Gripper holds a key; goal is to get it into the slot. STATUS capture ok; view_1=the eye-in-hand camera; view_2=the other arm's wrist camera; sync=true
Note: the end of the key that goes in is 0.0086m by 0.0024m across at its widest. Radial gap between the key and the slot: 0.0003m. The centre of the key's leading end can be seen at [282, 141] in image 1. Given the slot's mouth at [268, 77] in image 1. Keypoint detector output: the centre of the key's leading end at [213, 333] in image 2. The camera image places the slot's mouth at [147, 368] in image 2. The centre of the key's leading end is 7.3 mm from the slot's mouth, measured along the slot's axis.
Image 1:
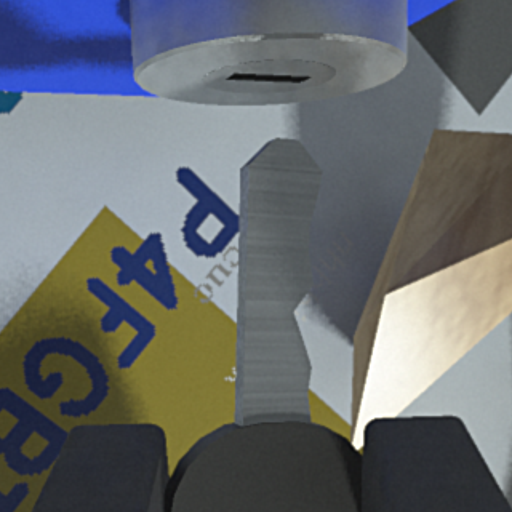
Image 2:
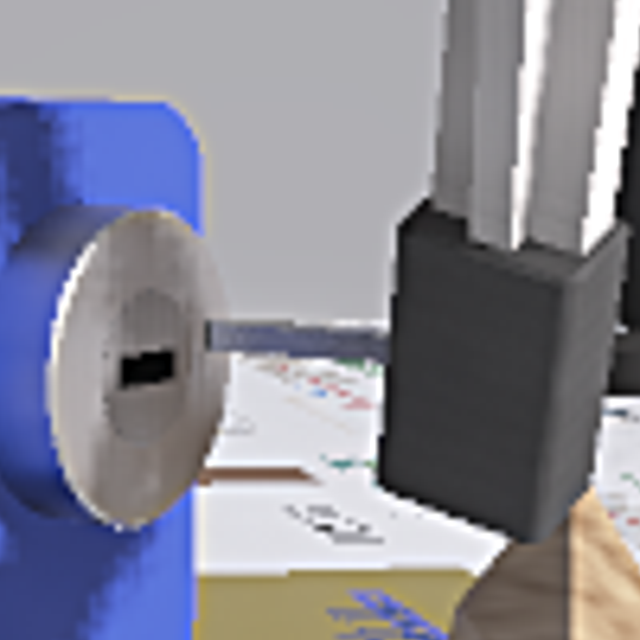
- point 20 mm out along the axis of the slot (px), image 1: [274, 262]
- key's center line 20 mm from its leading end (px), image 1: [277, 328]
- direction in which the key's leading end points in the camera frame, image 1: [0.02, -0.99, -0.12]
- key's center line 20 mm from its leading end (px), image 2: [398, 345]
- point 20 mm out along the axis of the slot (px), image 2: [334, 387]
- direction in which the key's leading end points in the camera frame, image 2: [-0.81, -0.08, 0.58]
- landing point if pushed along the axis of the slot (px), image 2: [146, 327]
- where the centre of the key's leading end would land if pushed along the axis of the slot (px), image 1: [280, 68]
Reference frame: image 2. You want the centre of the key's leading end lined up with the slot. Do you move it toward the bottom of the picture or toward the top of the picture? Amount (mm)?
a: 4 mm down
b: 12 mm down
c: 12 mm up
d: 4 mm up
a
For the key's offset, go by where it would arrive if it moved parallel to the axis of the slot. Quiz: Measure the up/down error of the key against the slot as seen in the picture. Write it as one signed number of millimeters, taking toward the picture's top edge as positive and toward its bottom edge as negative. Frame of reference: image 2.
+4 mm
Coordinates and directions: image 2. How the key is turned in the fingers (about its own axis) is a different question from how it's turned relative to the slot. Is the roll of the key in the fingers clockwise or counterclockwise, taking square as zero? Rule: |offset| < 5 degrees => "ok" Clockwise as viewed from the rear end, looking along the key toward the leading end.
clockwise
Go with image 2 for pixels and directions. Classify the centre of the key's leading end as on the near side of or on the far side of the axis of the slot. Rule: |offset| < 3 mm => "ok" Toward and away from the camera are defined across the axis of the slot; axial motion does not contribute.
ok
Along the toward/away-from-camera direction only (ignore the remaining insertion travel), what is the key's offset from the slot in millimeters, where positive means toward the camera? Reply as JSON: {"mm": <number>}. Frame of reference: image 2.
{"mm": 1}
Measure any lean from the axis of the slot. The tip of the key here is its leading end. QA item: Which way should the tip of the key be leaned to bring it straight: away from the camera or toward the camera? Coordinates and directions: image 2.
The tip should be leaned 4° toward the camera.
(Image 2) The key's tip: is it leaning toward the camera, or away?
away
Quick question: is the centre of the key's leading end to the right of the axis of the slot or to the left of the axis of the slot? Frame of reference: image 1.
right
